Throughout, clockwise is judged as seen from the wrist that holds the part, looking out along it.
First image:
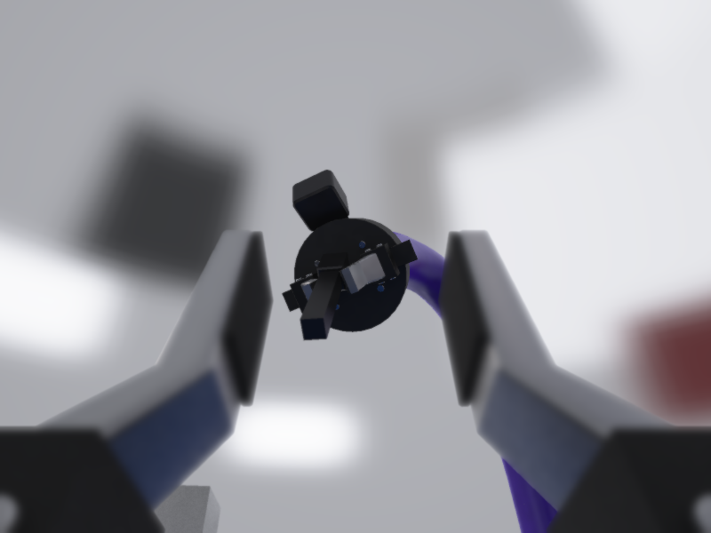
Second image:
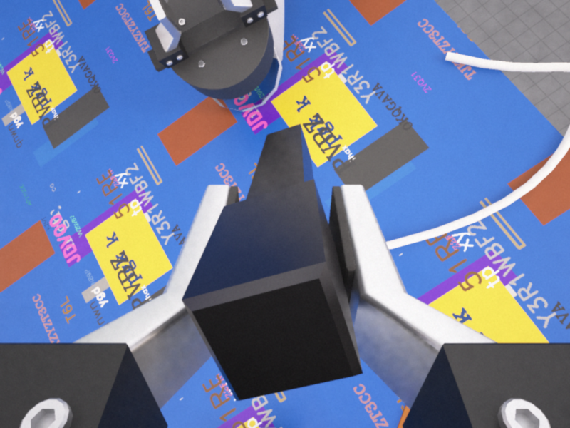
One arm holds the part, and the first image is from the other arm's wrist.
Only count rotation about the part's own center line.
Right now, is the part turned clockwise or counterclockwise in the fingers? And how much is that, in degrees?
18° counterclockwise
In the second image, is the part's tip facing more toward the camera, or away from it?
Away
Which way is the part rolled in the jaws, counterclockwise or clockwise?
Counterclockwise
